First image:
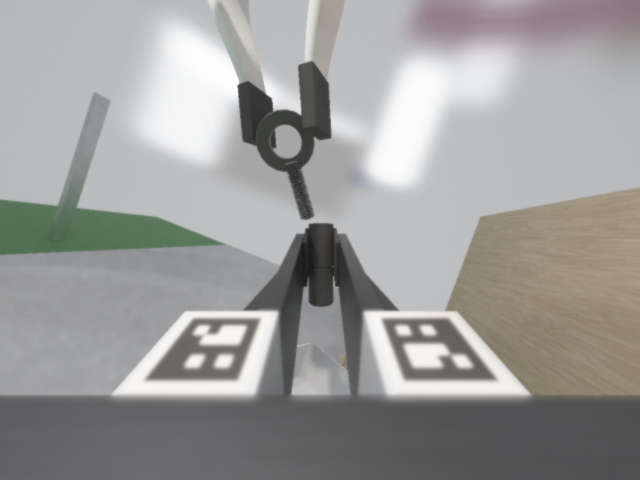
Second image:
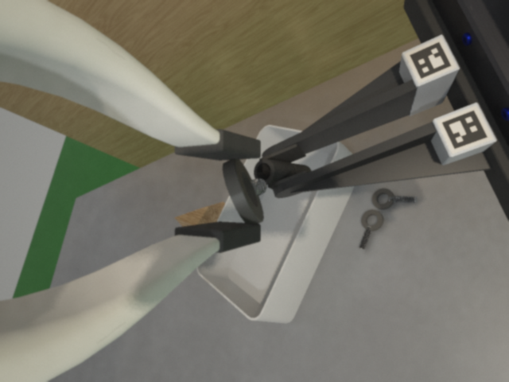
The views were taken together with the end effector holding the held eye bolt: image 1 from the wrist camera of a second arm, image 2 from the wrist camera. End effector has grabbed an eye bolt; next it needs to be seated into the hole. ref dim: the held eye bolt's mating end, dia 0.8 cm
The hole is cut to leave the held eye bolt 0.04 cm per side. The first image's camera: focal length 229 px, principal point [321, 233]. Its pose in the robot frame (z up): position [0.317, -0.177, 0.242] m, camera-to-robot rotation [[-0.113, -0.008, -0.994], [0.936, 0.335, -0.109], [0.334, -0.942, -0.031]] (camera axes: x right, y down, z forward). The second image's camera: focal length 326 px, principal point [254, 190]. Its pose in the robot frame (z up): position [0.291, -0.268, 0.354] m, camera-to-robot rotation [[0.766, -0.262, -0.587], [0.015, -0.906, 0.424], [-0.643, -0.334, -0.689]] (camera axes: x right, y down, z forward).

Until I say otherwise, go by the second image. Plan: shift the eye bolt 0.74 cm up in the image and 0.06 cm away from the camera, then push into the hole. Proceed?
Not yet. Tilt the eye bolt's tail end 2.1 degrees up in the image and 28.4 degrees away from the camera, pivoting on its tip. Then make that move, and push it straight in.
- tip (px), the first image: [307, 217]
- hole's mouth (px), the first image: [321, 223]
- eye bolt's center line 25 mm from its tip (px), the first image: [293, 169]
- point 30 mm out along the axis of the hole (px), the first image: [321, 164]
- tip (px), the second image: [259, 186]
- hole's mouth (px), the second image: [263, 171]
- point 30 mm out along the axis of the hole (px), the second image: [221, 167]
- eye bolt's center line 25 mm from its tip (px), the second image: [250, 189]
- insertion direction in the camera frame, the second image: [0.61, 0.01, 0.79]
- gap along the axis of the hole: 0.35 cm
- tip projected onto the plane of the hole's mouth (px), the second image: [263, 186]
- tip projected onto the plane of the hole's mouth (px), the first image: [307, 223]
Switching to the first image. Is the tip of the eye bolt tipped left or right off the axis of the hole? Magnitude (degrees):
14.7 degrees right
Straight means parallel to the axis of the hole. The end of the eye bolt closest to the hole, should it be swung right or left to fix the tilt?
It should be swung left.
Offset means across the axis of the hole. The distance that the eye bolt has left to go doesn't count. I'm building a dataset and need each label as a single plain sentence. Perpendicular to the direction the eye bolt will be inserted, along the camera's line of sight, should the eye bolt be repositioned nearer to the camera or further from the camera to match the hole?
It should be repositioned nearer to the camera.
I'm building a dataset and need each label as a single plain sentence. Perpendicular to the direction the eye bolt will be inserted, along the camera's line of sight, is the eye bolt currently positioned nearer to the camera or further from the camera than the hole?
It is positioned further from the camera.
